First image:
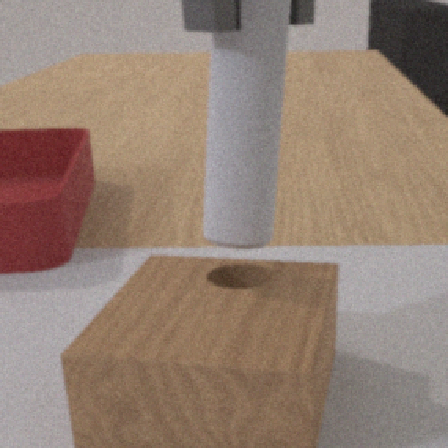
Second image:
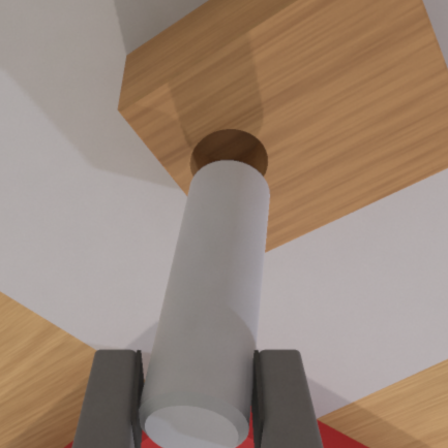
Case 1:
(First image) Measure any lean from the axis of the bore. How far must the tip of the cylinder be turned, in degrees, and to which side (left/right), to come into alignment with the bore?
5 degrees, right
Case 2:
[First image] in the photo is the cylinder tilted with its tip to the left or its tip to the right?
left
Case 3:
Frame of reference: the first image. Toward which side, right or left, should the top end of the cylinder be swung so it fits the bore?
left
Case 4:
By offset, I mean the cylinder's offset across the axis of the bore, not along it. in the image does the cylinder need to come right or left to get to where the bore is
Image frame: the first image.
right
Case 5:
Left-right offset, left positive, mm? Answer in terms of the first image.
0.8 mm
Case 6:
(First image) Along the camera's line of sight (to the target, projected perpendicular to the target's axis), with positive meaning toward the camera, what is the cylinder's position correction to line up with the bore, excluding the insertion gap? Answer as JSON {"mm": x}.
{"mm": 0.9}
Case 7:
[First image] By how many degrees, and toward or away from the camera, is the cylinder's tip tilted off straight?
6 degrees, toward the camera.
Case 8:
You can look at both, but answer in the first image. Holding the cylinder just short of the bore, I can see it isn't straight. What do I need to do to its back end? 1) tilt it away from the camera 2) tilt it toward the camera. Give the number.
2
